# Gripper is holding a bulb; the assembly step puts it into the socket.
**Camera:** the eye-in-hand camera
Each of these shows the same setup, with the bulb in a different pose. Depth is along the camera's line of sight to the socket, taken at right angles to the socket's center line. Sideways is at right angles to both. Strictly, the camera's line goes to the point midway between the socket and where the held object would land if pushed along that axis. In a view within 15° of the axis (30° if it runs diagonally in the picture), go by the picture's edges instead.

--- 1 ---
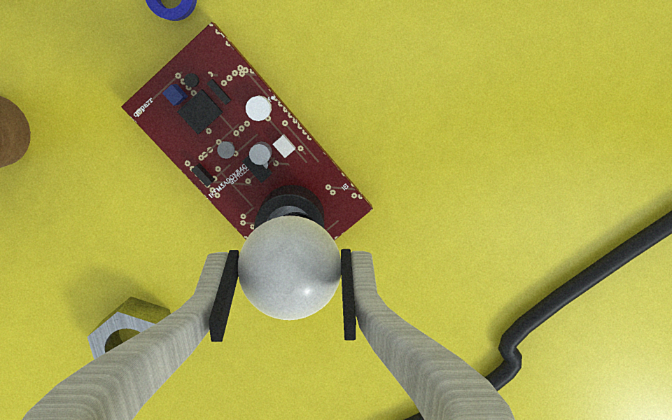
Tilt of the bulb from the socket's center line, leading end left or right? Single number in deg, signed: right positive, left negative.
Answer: 0

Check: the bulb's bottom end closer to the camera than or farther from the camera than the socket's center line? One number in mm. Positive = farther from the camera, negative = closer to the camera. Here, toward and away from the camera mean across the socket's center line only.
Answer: -2

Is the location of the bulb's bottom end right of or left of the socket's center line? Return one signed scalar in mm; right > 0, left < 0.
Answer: 2

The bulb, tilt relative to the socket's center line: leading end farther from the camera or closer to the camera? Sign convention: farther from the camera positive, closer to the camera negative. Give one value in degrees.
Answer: 0

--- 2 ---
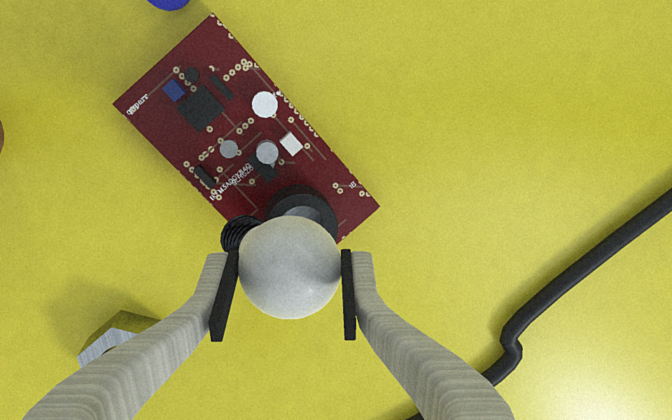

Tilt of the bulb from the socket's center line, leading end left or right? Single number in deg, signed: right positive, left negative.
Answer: -24

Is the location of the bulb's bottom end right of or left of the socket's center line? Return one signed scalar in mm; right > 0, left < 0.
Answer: -18

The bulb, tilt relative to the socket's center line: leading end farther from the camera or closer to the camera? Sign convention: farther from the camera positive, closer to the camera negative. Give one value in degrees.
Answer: -3

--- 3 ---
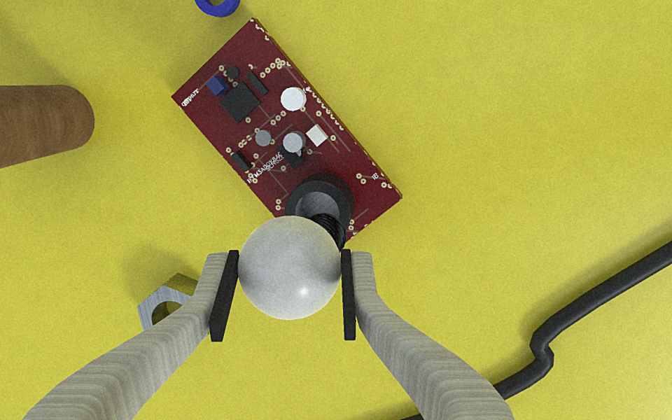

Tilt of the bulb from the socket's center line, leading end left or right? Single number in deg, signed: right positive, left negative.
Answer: 7

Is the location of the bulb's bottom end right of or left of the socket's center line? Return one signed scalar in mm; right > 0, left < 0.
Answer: 5

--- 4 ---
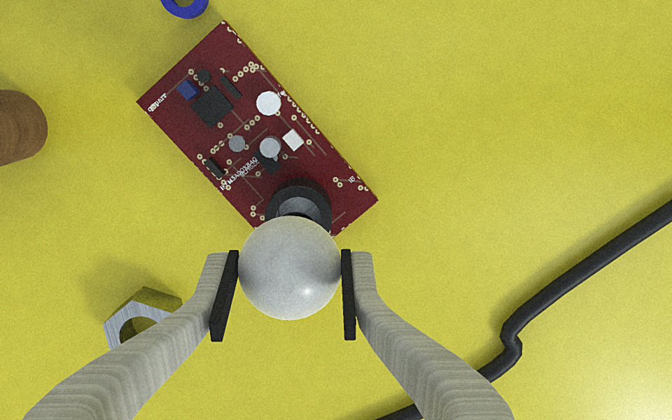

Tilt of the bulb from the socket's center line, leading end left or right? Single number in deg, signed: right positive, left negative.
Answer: 0

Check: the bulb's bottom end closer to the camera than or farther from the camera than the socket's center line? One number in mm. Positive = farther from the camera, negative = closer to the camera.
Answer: 0

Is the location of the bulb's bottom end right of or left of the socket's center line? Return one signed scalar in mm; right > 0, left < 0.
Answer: 0

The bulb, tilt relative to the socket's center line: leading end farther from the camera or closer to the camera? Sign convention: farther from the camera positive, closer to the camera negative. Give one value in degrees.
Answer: 0

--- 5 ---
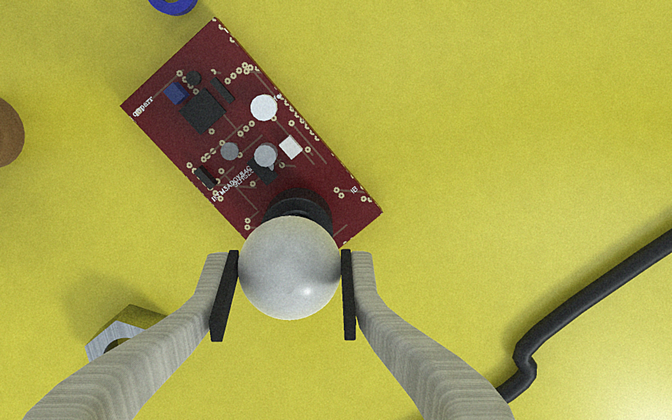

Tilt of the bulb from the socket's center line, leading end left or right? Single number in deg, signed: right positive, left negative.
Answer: 0

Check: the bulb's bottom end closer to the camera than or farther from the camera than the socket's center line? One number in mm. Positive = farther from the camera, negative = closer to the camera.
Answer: 0

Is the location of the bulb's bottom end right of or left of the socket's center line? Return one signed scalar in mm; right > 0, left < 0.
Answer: 0

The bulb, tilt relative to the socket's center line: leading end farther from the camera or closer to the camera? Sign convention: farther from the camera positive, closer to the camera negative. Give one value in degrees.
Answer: 0

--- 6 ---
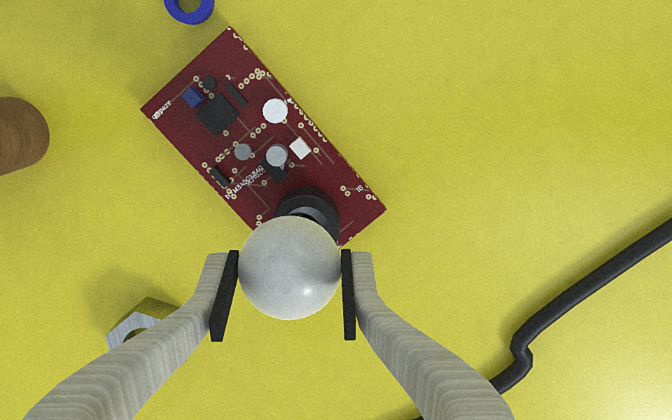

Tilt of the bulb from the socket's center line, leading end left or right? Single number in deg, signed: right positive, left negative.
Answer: 2

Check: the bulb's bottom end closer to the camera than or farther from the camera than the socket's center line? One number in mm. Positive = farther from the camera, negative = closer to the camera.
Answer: -2

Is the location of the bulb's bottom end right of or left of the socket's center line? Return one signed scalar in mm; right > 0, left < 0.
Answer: -2

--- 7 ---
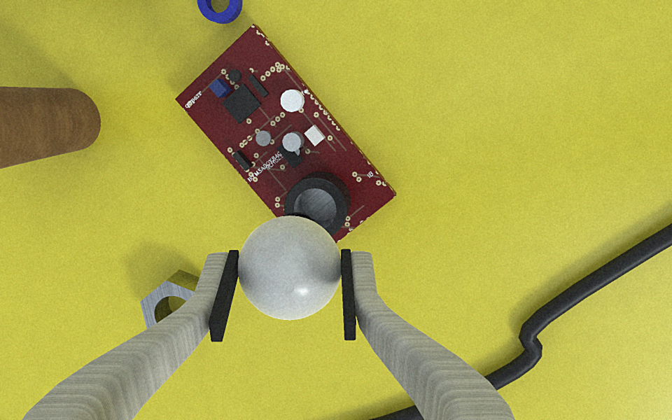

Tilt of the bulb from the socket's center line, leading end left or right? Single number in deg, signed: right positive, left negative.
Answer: -8

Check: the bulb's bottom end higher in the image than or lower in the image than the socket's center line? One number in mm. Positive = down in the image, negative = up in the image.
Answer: 1

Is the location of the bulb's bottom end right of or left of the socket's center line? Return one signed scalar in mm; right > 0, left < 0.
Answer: -2

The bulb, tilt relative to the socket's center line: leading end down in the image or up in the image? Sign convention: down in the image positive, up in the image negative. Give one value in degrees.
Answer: -1

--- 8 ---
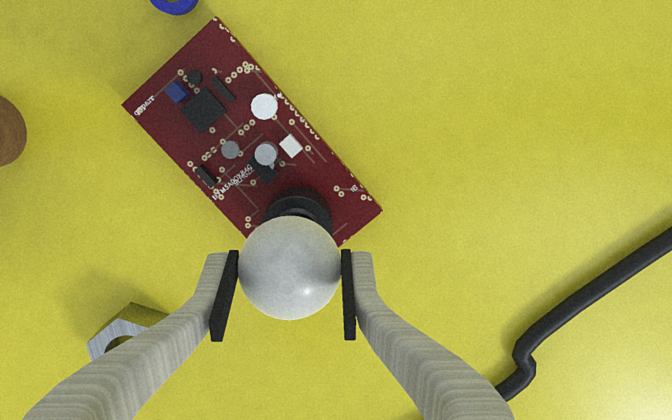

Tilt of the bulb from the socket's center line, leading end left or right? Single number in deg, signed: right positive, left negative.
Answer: 0

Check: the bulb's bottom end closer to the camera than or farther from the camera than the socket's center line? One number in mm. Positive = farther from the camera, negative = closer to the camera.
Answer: 0

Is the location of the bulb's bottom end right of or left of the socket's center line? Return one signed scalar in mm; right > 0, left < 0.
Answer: 0

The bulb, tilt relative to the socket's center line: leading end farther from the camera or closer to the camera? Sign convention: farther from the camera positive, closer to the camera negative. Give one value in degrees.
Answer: 0
